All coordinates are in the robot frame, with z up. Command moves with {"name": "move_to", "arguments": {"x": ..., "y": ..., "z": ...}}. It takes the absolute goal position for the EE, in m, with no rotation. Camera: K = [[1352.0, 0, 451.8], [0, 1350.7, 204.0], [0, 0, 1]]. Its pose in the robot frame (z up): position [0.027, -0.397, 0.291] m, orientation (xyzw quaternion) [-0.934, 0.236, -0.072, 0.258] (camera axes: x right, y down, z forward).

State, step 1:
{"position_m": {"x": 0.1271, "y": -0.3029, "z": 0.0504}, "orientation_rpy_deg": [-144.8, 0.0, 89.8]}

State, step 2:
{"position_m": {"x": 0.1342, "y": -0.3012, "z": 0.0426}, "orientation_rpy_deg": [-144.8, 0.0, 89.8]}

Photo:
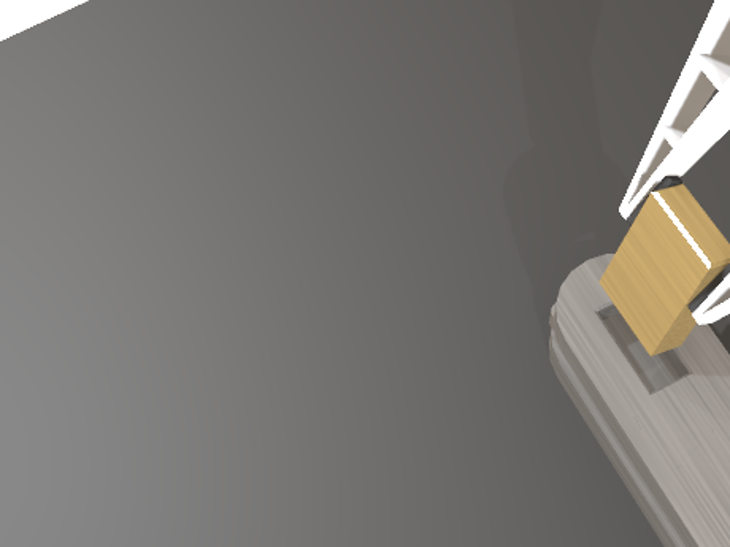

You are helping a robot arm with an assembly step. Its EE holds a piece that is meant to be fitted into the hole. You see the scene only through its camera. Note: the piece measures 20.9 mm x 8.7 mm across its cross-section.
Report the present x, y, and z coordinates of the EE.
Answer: {"x": 0.1342, "y": -0.3012, "z": 0.0426}
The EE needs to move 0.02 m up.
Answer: {"name": "move_to", "arguments": {"x": 0.1342, "y": -0.3012, "z": 0.0626}}
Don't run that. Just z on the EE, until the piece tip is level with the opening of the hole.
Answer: {"name": "move_to", "arguments": {"x": 0.1342, "y": -0.3012, "z": 0.0391}}
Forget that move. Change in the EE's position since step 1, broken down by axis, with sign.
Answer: {"x": 0.0071, "y": 0.0017, "z": -0.0078}
